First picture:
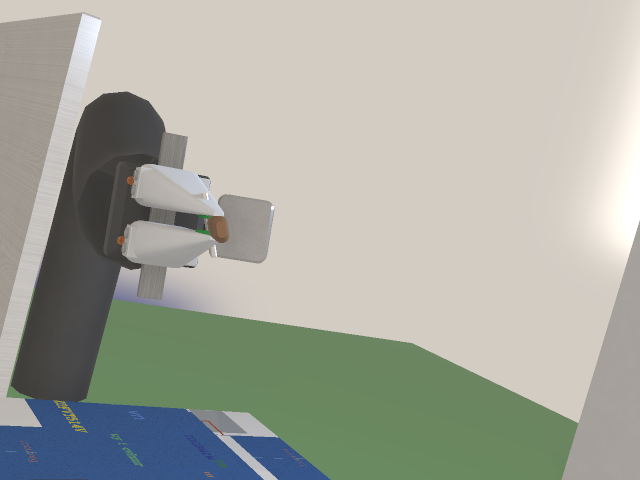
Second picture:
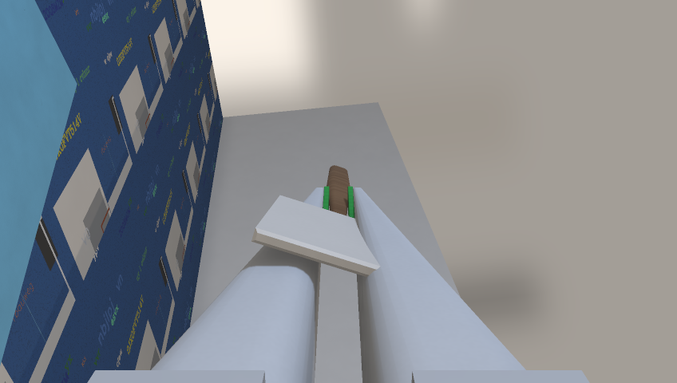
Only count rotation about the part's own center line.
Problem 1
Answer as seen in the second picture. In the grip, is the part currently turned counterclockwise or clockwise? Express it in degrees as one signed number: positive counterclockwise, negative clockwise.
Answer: -18
